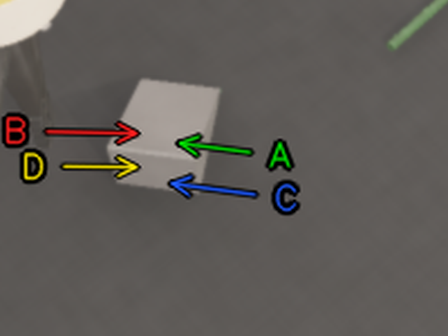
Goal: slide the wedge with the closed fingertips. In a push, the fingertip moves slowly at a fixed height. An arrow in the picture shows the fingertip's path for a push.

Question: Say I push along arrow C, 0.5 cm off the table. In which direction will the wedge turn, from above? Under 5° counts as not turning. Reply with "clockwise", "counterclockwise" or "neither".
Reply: clockwise
